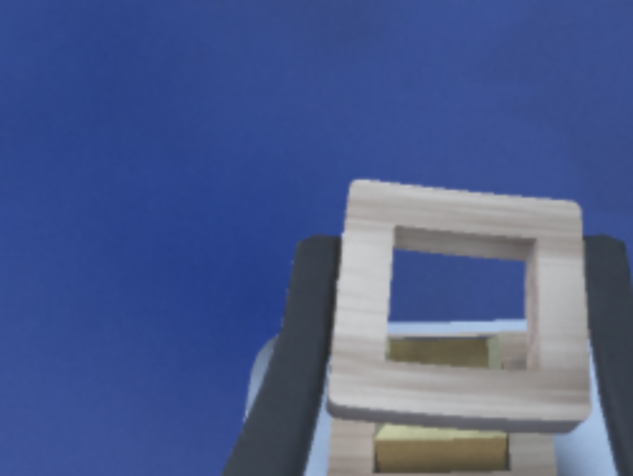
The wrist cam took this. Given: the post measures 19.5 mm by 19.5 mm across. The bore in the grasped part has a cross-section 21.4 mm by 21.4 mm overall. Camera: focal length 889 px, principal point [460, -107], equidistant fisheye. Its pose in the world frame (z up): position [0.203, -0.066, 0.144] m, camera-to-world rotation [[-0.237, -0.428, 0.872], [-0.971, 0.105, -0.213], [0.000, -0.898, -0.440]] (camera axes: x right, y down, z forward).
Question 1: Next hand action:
Swing the grasped part's top 10° left and 15° away from the camera, pivoting on its leading end. Shift the grasped part 3 mm left and 5 mm towards the camera. Then push it straight on.
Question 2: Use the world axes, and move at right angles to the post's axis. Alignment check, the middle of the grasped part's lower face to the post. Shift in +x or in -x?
-x
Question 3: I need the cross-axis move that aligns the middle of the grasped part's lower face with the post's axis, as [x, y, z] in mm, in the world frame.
[-4.1, 3.6, 0.0]
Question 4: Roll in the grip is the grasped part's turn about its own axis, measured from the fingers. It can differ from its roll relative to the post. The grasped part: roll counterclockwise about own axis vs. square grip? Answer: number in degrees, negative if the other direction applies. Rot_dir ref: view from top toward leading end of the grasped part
-1
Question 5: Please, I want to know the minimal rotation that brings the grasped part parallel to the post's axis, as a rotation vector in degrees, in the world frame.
[-6, 17, 0]
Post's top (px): [439, 379]
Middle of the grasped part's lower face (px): [455, 317]
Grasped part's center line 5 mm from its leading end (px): [461, 305]
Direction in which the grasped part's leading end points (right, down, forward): [-0.17, 0.74, 0.65]
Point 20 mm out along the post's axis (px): [436, 303]
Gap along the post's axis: 10 mm
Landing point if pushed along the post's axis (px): [456, 354]
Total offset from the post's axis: 5 mm
